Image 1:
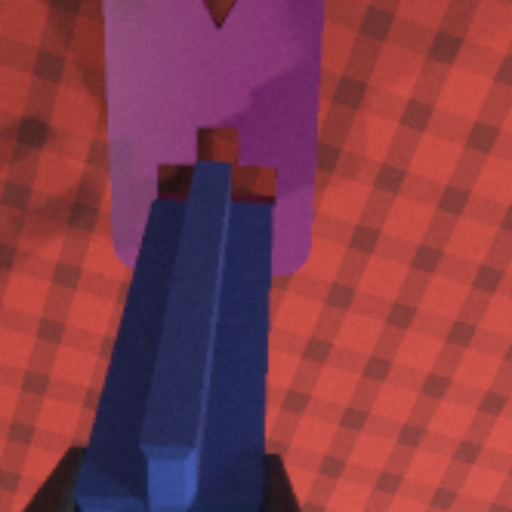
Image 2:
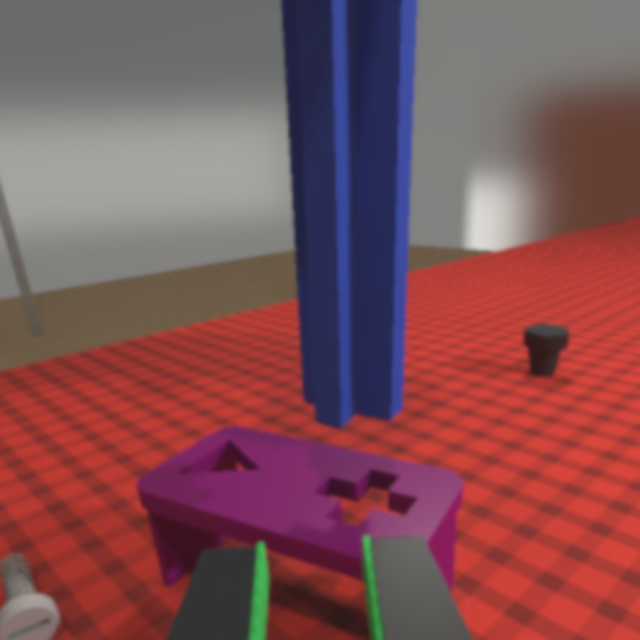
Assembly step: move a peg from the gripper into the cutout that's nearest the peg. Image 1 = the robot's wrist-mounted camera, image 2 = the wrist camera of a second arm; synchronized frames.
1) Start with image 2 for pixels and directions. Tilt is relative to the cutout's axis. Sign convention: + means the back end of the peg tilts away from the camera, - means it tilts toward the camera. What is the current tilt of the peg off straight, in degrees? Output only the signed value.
-2.3
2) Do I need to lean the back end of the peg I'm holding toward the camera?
No.
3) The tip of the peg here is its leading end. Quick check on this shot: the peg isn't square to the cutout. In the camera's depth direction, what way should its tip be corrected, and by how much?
Toward the camera, 2.3°
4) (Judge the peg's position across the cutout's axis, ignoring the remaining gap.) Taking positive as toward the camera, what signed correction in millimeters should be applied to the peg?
+1.4 mm
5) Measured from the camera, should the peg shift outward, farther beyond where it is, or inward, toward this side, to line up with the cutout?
Inward
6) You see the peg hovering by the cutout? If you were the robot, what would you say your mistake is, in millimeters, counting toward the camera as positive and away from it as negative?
-1.4 mm
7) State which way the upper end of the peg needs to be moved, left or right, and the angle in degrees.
Left, 1.6 degrees
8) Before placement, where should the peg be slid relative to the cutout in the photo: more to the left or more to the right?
It should be slid more to the right.
